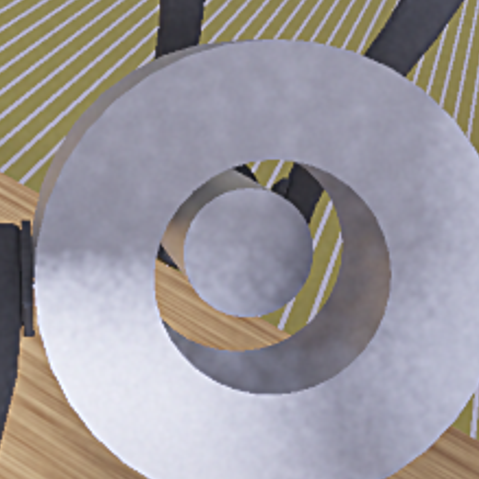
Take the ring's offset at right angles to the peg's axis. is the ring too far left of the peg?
yes
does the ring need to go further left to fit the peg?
no
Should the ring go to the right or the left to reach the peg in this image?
The right
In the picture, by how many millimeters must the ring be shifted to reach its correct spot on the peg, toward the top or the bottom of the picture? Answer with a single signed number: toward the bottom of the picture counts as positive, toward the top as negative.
+1.8 mm
